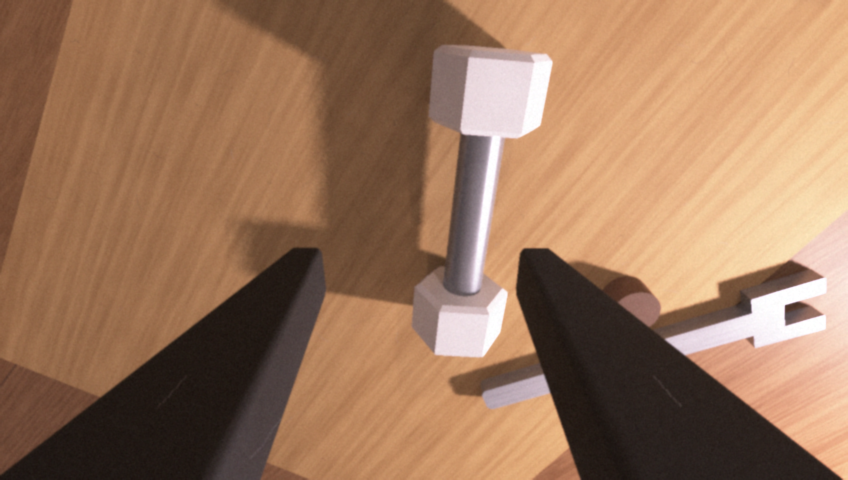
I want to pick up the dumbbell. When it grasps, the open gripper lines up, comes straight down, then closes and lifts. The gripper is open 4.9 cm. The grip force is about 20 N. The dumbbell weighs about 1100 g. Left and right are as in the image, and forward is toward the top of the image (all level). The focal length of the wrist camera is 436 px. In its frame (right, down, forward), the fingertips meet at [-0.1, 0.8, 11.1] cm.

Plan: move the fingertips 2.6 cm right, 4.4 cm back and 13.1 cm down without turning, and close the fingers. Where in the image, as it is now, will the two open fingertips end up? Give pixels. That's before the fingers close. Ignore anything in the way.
[423, 220] and [510, 220]

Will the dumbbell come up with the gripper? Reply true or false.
false

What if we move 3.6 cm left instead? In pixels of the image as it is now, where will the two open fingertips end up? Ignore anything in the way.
[179, 271] and [373, 271]

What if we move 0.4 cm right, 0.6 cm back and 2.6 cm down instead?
[355, 244] and [512, 244]

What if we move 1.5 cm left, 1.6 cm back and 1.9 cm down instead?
[293, 284] and [452, 284]

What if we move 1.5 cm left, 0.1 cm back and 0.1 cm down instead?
[267, 271] and [459, 271]
